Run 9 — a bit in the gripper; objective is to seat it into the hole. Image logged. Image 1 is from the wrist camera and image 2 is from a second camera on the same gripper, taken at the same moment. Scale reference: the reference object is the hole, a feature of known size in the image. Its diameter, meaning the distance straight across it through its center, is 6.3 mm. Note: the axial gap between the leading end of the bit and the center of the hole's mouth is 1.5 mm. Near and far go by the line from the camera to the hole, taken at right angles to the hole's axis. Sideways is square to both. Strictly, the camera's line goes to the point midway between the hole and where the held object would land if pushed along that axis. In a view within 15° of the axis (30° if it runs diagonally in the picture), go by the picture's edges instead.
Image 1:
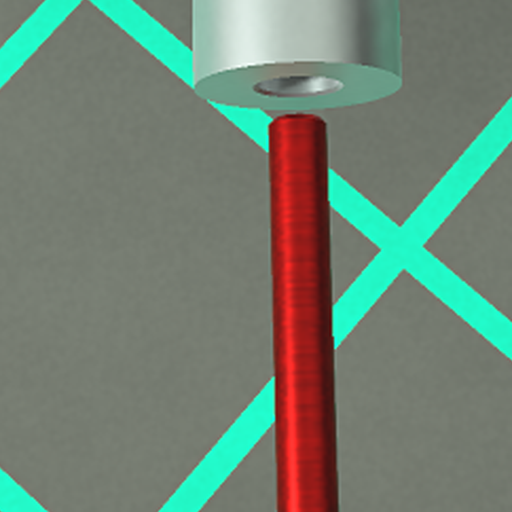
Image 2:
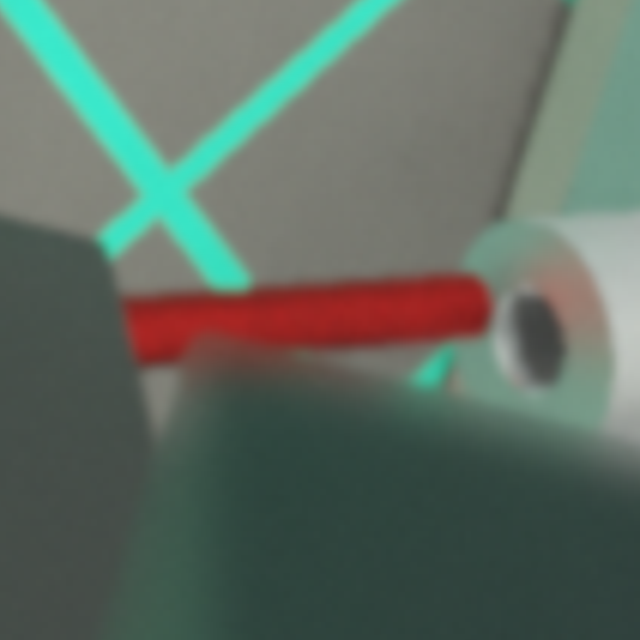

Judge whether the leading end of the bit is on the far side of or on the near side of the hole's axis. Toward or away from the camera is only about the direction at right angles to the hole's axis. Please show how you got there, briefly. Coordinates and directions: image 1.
Image 1: leading end at (297, 118), hole at (297, 87)
Image 2: leading end at (476, 304), hole at (530, 340)
Let g be the gap along the axis, d the offset away from image 1's camera, and s the offset to the right in image 1
s ≈ -0.1 mm
In image 1 it looks 2.4 mm out along the axis: 0.97 g + 0.23 d = 2.4
In image 2 it looks -2.6 mm across the axis (down is positive): -0.62 d + 0.79 s = -2.6
Solving: g = 1.5 mm, d = 4.1 mm
Answer: Far side
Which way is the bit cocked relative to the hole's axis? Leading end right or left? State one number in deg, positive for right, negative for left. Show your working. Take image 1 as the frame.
Leading end at (297, 118)
20 mm back along its center line: (304, 383)
If it were straight, that would be at (304, 383)
The difference has a component of 0.0 px left
At about 13.52 px/mm, that's 0.0 / 13.52 = 0.0 mm
Its tail end leans asin(0.0 / 20) = 0° that way
Answer: 0
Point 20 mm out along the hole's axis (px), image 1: (305, 356)
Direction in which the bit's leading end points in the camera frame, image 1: [-0.03, -0.96, 0.29]
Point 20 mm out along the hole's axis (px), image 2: (292, 362)
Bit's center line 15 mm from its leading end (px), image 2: (301, 318)
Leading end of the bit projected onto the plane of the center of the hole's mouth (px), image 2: (492, 303)
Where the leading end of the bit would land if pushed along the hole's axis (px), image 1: (296, 99)
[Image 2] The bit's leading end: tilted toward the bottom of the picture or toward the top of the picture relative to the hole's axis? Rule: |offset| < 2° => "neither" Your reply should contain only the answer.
neither
